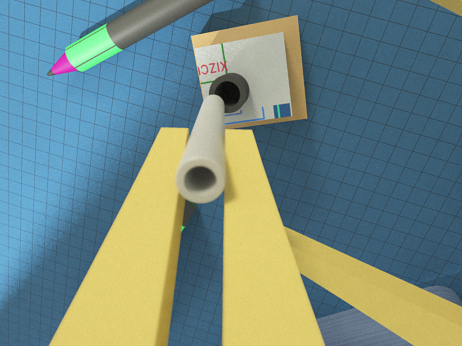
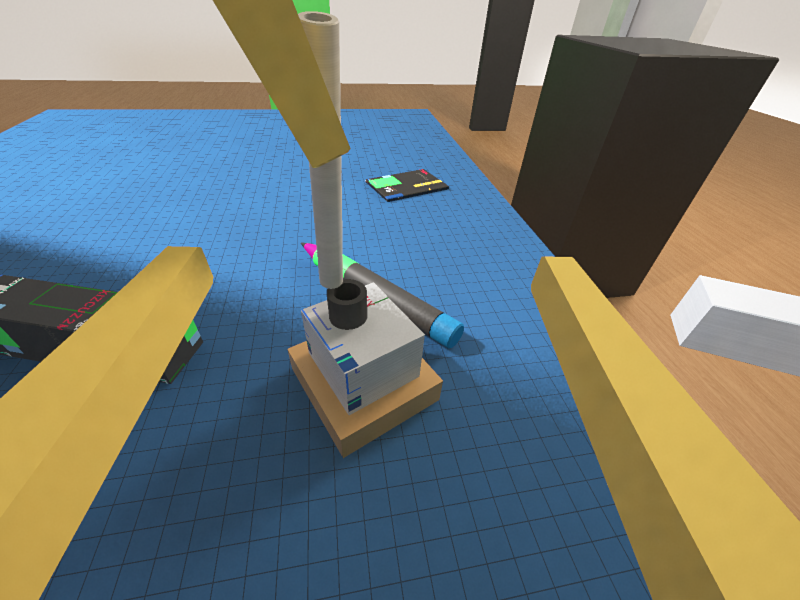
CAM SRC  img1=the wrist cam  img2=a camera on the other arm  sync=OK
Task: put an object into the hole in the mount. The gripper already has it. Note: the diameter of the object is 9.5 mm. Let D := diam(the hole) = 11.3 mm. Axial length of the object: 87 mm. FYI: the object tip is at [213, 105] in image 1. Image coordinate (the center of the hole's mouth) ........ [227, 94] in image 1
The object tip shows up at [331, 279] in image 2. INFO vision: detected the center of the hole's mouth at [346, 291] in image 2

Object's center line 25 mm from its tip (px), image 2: [328, 232]
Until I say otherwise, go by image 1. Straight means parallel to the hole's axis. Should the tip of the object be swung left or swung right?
It should be swung right.
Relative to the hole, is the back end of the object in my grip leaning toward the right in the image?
Yes
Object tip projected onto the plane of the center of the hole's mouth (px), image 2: [331, 286]
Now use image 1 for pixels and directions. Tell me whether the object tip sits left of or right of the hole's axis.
Left
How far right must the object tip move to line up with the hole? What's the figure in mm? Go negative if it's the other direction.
6
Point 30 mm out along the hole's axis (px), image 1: [213, 105]
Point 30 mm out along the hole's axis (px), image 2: [342, 226]
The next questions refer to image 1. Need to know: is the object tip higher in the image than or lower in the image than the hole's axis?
Lower
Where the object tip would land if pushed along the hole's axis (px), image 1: [214, 104]
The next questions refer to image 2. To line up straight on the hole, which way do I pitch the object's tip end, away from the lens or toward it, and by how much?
Toward the lens, 10°
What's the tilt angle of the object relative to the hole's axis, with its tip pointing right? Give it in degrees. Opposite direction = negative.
-2
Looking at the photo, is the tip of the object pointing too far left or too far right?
It's pointing too far left.
